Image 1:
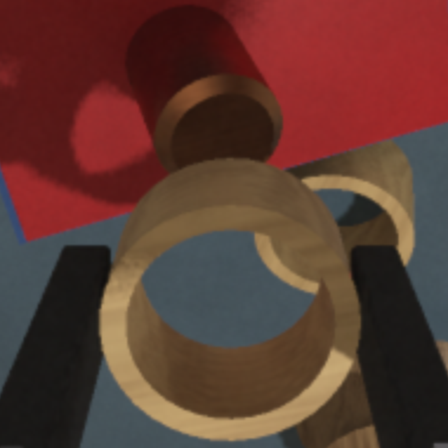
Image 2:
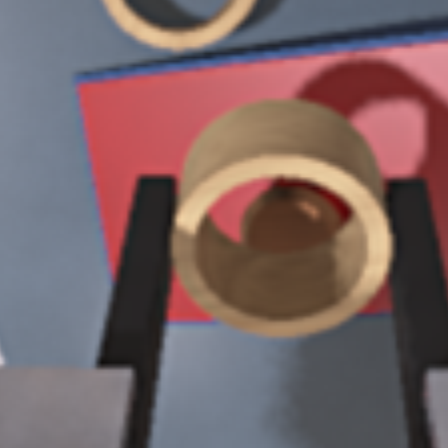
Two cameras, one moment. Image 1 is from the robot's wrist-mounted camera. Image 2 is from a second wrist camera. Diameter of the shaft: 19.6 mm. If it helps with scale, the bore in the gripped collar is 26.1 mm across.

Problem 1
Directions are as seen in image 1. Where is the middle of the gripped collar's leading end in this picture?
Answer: [231, 265]
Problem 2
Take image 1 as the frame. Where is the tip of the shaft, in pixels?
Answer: [223, 140]
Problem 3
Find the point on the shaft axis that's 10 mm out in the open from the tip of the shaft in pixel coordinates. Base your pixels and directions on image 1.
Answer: [241, 177]
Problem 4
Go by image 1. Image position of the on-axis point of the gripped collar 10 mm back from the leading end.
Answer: [231, 296]
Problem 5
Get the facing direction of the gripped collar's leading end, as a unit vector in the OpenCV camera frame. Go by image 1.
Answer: [-0.05, -0.31, 0.95]
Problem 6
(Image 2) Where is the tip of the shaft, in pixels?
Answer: [288, 241]
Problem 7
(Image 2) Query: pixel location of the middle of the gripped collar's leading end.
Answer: [281, 186]
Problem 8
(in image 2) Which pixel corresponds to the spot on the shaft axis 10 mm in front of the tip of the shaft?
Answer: [273, 258]
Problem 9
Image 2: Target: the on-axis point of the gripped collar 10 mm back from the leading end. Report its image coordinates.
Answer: [281, 219]
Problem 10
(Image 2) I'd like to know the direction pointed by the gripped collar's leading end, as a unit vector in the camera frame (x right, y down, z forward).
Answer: [0.00, -0.53, 0.85]
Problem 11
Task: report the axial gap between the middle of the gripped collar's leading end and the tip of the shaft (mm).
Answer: 12.6
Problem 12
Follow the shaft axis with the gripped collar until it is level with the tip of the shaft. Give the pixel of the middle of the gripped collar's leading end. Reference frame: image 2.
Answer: [301, 169]
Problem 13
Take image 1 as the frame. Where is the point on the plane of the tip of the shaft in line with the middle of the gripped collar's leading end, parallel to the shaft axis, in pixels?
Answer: [210, 215]
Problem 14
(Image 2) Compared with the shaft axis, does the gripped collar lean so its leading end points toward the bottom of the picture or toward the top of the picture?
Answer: Up
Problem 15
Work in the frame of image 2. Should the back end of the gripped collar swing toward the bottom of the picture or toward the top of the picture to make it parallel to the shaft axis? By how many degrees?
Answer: 16.1° up
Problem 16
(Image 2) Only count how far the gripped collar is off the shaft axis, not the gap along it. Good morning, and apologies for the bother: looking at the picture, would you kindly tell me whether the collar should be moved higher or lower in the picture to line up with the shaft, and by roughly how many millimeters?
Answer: Lower, by 13.2 mm
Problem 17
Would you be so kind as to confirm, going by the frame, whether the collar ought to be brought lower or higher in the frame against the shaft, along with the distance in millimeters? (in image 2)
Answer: Lower, 13.2 mm
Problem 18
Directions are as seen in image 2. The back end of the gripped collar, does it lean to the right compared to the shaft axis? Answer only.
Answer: Yes
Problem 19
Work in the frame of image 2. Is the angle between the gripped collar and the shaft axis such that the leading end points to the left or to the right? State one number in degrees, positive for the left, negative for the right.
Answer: 14.5
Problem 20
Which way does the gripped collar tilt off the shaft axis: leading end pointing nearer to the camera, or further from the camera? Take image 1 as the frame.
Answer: Further
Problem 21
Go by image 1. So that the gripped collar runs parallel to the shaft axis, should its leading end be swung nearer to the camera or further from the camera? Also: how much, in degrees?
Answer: 20.3° nearer
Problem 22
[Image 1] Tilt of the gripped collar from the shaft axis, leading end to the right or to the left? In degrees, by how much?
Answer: 8.4° right
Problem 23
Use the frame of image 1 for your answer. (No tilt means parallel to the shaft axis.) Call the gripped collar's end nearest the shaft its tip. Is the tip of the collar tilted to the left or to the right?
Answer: The tip is tilted to the right.
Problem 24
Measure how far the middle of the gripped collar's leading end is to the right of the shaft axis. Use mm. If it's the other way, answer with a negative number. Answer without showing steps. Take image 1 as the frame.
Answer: -6.4
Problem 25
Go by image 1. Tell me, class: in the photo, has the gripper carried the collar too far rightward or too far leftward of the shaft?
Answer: It has carried it too far leftward.
